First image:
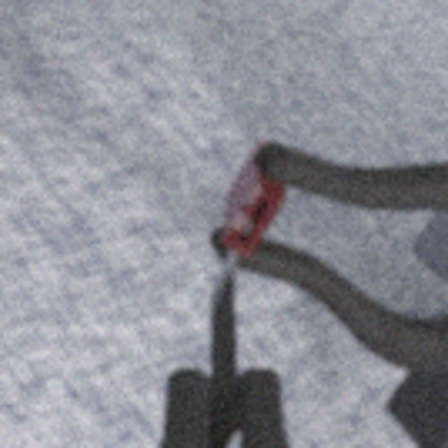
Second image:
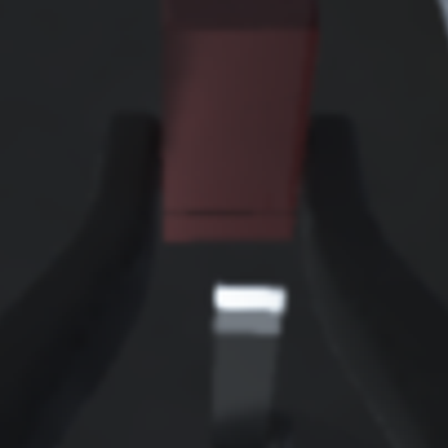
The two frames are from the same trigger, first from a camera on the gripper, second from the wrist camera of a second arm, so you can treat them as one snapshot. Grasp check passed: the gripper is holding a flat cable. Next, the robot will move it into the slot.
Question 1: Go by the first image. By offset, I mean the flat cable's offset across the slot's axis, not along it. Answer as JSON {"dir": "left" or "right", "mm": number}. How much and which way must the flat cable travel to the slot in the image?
{"dir": "right", "mm": 4.3}
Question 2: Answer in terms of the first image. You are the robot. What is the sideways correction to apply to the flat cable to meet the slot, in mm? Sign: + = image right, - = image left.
+4.3 mm
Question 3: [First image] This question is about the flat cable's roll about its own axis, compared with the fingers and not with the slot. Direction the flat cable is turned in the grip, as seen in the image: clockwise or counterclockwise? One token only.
clockwise
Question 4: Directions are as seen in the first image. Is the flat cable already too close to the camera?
No
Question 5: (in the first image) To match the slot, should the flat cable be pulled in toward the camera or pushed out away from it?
Pulled in
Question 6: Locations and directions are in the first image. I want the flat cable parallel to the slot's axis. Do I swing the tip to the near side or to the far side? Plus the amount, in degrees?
Far side, 1 deg
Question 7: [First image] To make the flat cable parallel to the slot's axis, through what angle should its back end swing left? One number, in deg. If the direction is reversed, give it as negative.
2
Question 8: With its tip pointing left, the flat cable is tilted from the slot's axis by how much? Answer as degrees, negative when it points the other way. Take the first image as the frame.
2
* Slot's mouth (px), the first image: (253, 222)
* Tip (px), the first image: (222, 271)
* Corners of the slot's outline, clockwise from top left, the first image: (261, 200), (268, 204), (244, 243), (237, 239)
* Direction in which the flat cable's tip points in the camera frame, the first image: [0.00, -0.45, 0.89]
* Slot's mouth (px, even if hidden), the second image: (226, 214)
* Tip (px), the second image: (250, 287)
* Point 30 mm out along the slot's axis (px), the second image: (219, 343)
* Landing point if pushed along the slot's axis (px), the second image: (259, 187)
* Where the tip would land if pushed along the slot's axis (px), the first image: (227, 229)
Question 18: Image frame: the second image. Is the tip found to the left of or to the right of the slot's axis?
Right
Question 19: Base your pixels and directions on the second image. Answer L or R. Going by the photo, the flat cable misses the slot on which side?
R
